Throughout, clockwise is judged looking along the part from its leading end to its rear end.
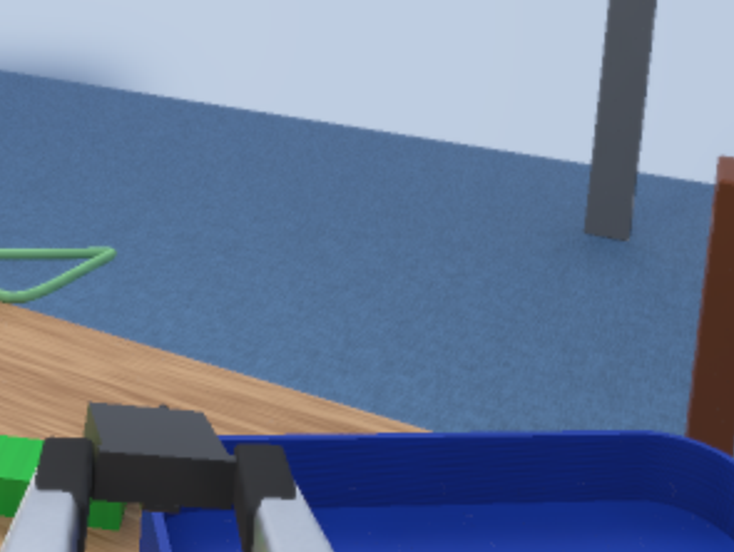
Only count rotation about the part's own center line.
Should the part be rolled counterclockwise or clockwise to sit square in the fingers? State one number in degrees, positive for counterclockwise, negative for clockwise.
-7

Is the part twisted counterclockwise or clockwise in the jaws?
counterclockwise
